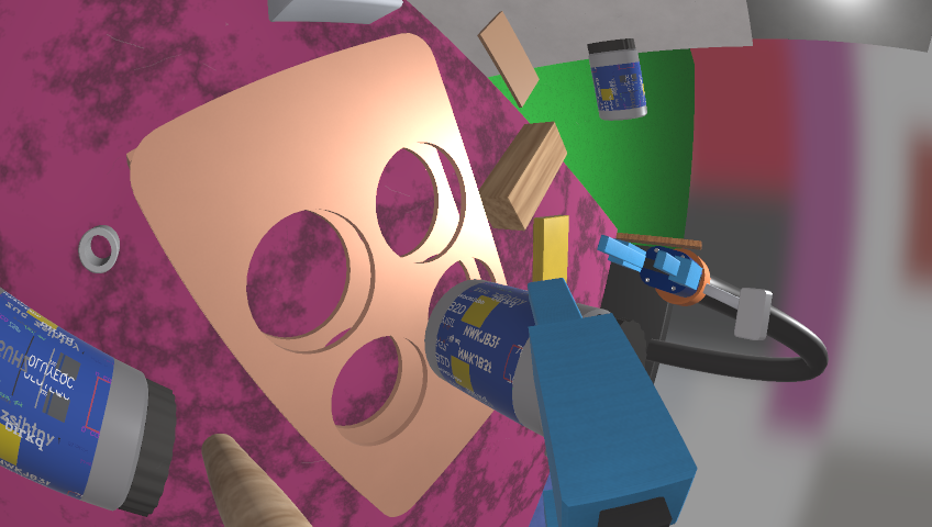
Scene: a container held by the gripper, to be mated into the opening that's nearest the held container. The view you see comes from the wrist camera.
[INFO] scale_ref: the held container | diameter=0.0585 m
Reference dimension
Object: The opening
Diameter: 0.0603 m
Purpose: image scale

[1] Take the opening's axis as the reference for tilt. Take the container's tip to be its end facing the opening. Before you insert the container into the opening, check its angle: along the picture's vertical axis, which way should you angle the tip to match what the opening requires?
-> Down
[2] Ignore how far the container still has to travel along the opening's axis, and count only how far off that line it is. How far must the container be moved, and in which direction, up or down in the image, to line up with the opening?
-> 11.6 mm up
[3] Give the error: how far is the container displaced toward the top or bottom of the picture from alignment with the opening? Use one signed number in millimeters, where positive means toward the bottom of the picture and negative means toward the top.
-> +11.6 mm
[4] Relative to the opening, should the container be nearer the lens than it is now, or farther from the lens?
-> Farther
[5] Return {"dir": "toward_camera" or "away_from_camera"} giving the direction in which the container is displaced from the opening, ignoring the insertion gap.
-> {"dir": "toward_camera"}
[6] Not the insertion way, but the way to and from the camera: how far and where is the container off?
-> 7.1 mm too close to the camera
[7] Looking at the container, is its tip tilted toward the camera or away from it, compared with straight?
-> away
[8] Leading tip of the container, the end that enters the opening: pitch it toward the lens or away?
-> Toward the lens
